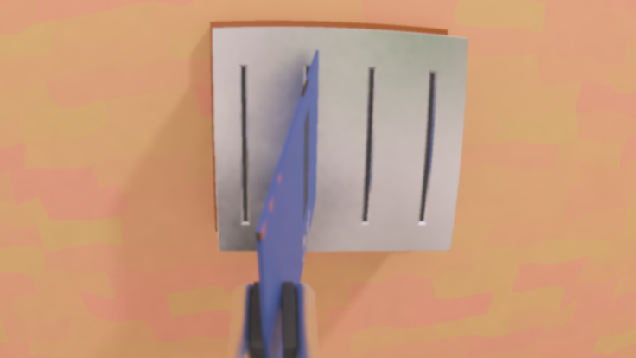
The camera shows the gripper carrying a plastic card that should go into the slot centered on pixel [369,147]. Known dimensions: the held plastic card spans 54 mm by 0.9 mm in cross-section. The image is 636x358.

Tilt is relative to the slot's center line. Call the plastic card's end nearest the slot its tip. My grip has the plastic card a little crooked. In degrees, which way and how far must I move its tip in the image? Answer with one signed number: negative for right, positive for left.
10°
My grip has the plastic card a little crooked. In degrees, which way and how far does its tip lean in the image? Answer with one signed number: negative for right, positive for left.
-10°
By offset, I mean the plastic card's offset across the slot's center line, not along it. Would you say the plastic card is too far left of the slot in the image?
Yes
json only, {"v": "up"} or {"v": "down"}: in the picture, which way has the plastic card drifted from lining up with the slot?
{"v": "up"}
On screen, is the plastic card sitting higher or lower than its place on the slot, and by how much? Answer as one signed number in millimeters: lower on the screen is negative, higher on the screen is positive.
+7.2 mm
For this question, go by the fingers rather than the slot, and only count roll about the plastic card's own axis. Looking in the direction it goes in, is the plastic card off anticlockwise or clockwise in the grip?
anticlockwise
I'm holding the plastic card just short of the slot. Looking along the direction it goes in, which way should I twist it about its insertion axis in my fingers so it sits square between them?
Clockwise
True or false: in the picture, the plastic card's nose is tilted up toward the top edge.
True
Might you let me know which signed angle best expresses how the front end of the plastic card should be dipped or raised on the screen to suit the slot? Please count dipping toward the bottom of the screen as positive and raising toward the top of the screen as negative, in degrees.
+19°
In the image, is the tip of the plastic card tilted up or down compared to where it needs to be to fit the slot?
up
